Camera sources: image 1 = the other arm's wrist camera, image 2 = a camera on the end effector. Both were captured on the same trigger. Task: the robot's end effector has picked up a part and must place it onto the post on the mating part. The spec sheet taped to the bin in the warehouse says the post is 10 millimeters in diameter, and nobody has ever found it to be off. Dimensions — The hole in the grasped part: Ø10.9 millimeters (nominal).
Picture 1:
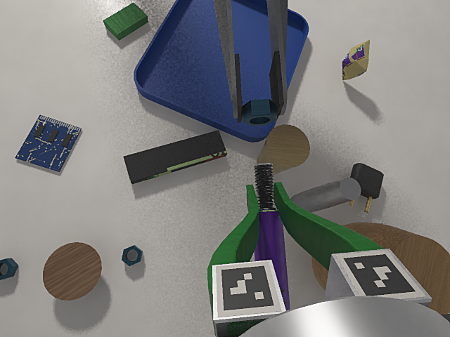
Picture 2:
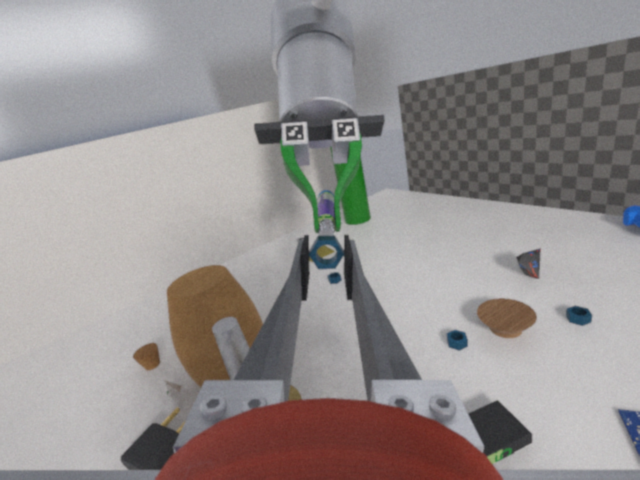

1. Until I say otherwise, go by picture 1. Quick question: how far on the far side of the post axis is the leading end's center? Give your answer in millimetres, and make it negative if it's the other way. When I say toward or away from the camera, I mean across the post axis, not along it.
0.0

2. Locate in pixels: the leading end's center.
(259, 120)

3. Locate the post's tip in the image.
(263, 164)

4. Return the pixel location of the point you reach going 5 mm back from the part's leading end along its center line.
(259, 111)

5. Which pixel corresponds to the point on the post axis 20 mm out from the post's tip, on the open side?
(260, 127)

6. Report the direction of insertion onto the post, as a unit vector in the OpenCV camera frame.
[0.05, 0.98, -0.17]

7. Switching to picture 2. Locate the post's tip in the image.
(326, 235)

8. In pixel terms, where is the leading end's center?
(326, 249)

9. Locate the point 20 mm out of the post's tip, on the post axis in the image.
(326, 247)

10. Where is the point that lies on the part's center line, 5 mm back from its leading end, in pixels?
(326, 252)

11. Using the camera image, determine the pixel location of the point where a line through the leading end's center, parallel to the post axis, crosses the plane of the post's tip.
(326, 235)

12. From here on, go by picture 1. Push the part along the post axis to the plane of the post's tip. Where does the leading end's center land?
(263, 164)
